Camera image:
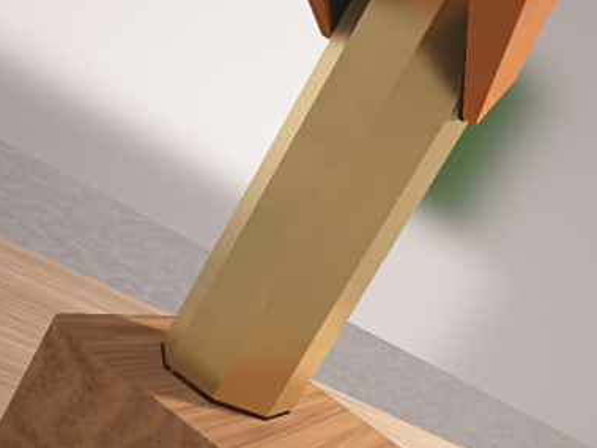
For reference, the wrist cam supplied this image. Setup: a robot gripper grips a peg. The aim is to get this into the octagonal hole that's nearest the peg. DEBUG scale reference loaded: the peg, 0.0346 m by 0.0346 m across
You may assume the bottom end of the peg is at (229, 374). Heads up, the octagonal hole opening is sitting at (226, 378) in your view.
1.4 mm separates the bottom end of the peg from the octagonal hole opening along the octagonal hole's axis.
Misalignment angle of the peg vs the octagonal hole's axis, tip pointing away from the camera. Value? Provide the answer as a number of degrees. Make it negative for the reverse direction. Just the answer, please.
0

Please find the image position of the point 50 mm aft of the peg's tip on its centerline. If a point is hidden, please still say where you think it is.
(326, 208)

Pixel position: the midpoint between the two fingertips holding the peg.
(417, 63)

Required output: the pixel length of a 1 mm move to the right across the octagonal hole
3.9

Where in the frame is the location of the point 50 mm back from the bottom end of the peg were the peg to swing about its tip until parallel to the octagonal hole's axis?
(326, 208)

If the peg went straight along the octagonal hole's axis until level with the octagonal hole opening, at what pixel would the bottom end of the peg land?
(227, 379)

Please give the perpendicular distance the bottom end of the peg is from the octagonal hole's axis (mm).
0.1 mm
